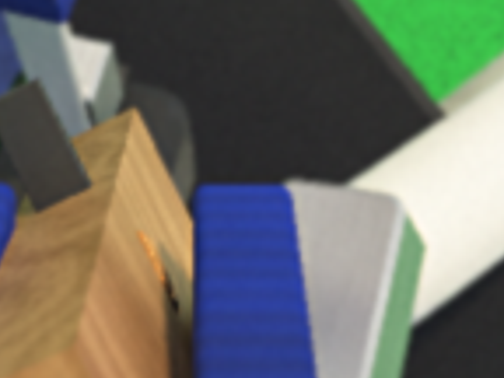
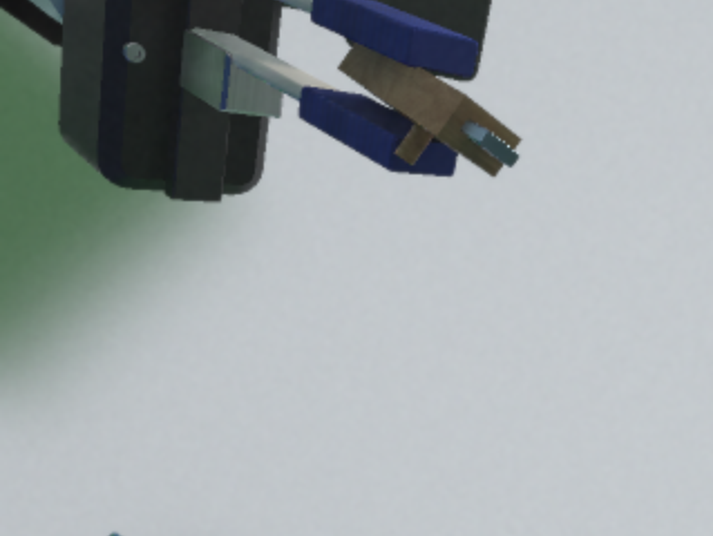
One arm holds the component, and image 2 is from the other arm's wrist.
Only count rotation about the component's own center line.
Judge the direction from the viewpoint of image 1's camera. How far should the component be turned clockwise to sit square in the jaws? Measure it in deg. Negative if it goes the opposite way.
26

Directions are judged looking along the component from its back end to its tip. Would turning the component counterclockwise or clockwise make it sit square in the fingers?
clockwise

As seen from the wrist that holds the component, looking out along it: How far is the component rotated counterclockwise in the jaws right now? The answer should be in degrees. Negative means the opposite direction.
26
